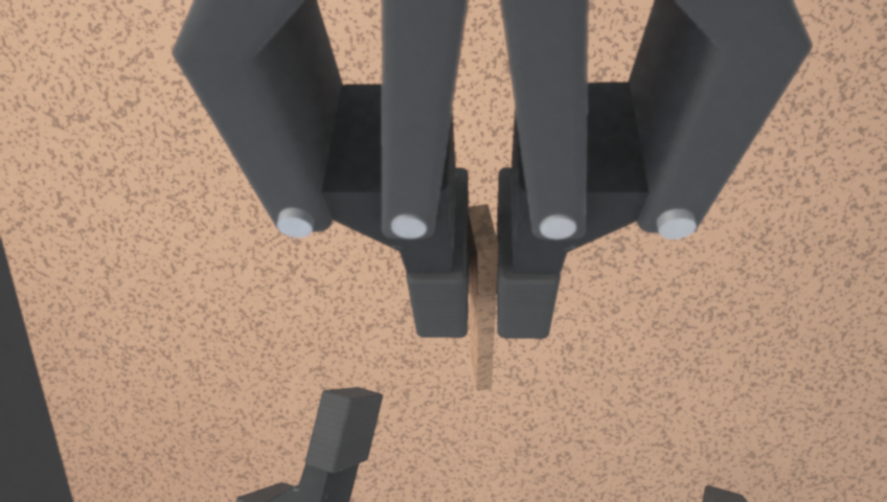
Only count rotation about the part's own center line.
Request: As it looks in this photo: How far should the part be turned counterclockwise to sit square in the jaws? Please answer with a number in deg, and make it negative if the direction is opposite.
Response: -10.9
